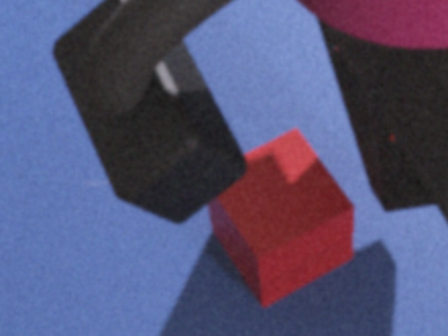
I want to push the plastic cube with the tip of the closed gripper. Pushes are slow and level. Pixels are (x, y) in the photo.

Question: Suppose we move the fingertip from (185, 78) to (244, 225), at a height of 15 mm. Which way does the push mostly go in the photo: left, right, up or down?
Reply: down

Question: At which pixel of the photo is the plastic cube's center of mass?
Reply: (279, 218)

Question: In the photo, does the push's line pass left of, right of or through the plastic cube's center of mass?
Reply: Left of it

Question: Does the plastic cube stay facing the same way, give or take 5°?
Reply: No.
